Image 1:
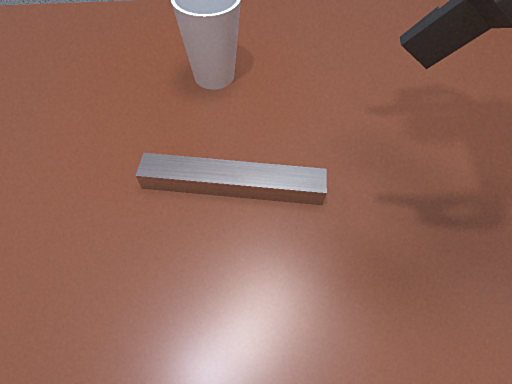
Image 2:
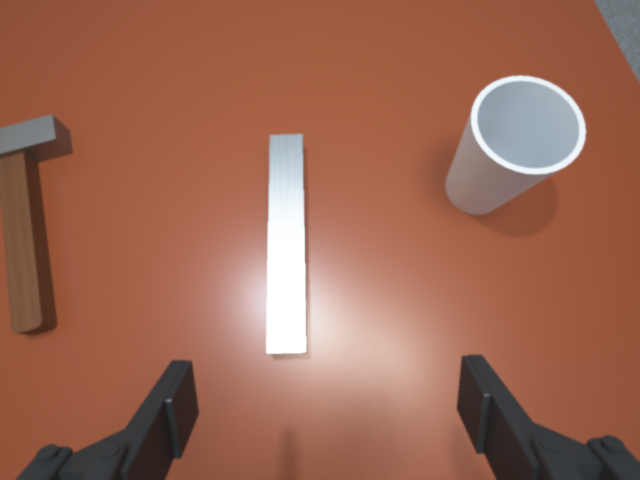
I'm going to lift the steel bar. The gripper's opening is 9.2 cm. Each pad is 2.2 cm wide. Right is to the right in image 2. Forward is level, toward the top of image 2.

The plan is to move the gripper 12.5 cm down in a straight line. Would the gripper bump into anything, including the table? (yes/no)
no
